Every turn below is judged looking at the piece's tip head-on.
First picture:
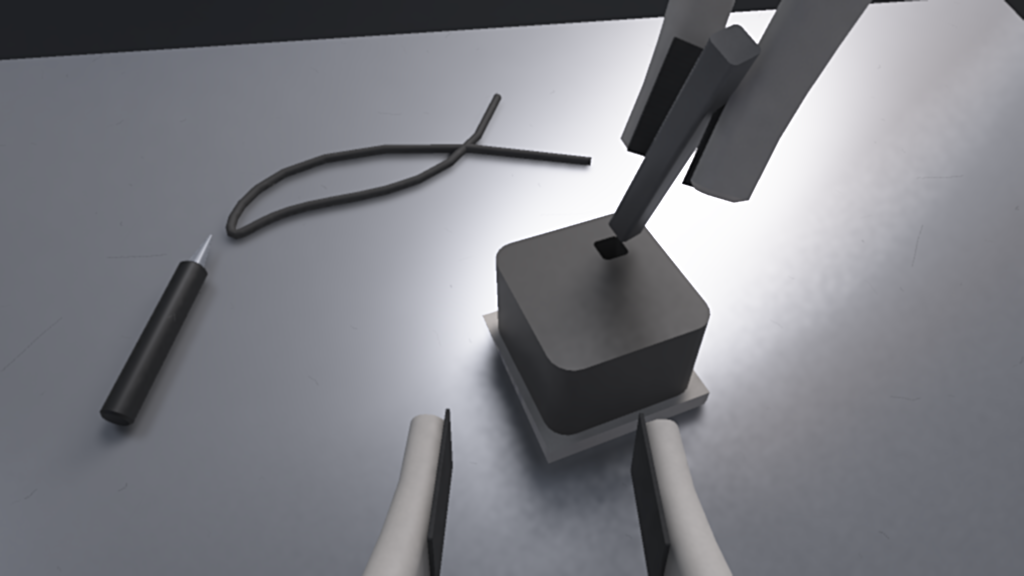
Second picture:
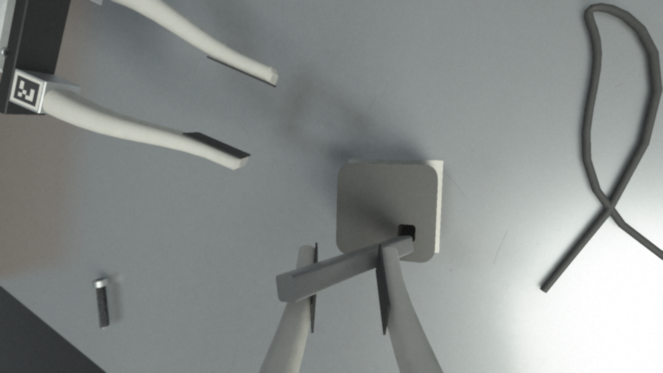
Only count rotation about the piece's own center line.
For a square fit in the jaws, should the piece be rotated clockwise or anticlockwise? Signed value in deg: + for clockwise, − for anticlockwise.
-12
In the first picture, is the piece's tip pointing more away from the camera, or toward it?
away
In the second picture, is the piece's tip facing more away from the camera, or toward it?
away
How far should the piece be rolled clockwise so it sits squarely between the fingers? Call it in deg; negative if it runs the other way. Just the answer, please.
-12
